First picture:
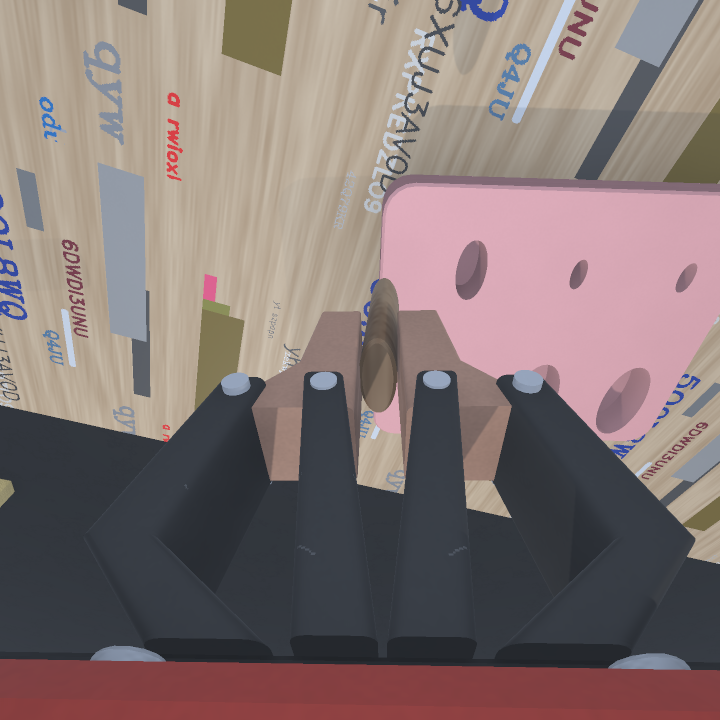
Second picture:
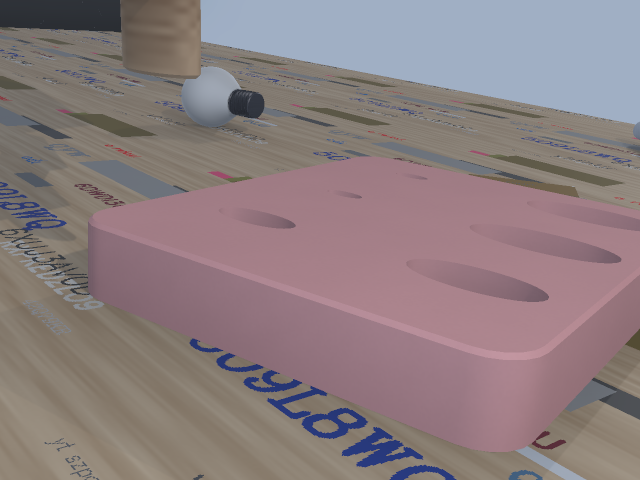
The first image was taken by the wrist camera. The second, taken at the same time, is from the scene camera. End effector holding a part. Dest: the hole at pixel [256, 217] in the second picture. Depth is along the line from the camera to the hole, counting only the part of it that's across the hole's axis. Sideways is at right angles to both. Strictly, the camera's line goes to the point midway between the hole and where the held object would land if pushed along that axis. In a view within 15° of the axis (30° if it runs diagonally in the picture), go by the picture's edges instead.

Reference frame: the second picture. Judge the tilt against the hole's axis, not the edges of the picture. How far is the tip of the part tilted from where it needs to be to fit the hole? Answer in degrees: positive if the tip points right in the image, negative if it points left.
+3°
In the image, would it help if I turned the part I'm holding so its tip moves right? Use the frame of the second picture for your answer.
No
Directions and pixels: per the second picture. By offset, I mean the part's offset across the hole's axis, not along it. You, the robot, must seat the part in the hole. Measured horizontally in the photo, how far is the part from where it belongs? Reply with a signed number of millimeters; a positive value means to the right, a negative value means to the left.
-23 mm
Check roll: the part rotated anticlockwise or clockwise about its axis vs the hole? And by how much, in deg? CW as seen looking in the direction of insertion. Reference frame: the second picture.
3 deg anticlockwise
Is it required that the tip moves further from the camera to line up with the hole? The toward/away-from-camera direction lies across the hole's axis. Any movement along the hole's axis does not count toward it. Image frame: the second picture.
yes
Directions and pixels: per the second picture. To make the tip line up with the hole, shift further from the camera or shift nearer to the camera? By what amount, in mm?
24 mm further
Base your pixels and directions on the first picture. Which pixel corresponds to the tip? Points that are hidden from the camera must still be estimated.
[384, 309]
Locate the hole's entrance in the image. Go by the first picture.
[471, 271]
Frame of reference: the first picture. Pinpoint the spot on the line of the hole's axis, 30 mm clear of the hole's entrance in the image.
[490, 306]
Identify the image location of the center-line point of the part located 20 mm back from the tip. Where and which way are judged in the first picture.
[381, 343]
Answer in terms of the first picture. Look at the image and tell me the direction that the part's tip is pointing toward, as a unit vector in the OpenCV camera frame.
[0.08, -0.56, 0.83]
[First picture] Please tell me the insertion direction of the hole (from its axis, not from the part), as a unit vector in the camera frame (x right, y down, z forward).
[0.02, -0.57, 0.82]
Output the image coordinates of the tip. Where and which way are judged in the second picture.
[161, 73]
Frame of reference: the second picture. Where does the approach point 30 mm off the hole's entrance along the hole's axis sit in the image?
[263, 99]
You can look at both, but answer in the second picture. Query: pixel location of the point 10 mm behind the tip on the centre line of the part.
[160, 24]
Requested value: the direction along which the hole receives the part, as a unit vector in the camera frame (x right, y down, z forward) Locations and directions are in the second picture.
[-0.08, 0.95, 0.29]
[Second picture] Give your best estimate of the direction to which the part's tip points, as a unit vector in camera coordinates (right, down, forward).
[-0.05, 0.94, 0.33]
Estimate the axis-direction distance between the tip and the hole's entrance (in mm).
37
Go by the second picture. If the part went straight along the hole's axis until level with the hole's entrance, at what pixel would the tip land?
[157, 242]
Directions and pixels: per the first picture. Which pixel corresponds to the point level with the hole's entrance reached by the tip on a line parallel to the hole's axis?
[383, 266]
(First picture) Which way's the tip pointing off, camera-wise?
Away from the camera.
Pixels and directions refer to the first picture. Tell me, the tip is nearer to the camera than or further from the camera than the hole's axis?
nearer
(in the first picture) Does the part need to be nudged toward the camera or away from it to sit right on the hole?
Away from it
